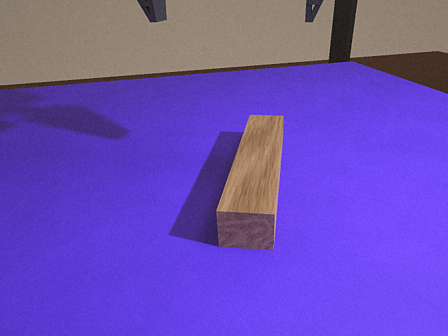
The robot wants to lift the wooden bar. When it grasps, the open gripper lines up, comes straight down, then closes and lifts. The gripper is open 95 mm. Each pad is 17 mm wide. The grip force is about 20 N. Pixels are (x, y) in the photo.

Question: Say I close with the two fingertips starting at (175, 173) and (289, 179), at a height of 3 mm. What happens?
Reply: It's held firmly, and lifts cleanly.
